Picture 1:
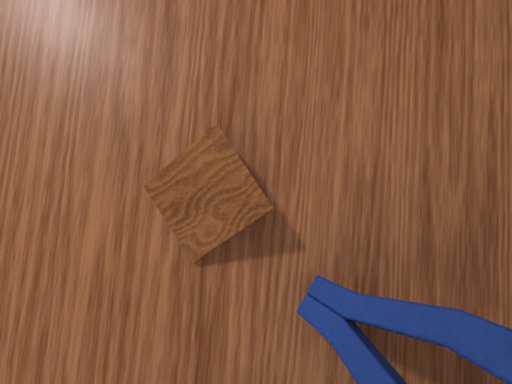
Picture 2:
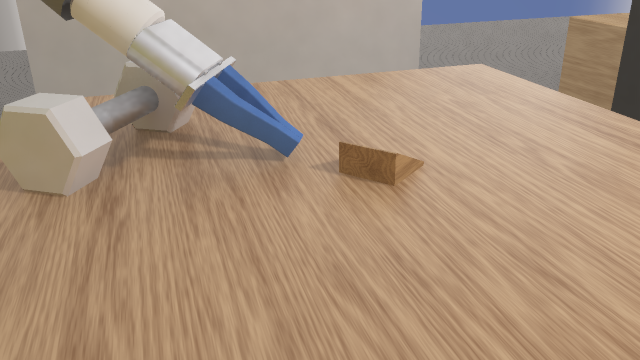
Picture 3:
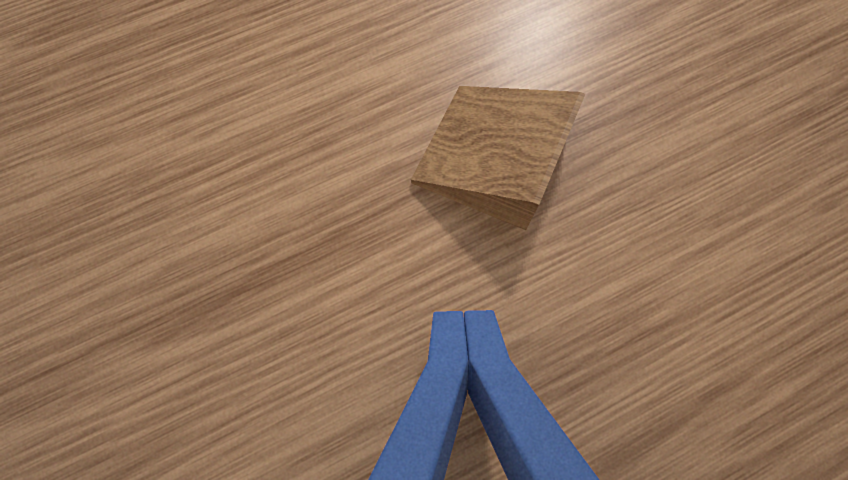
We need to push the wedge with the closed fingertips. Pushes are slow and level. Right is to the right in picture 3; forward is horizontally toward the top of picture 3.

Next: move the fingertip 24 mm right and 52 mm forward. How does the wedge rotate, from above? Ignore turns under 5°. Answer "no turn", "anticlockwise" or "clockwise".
anticlockwise
